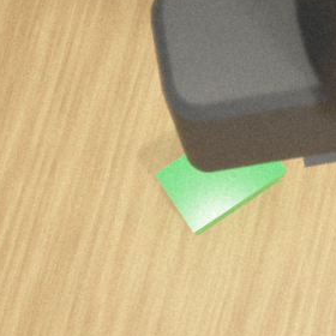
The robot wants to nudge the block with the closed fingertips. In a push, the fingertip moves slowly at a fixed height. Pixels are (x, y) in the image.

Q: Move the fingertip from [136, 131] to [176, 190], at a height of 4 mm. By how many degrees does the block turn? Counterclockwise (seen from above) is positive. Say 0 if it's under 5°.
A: 29
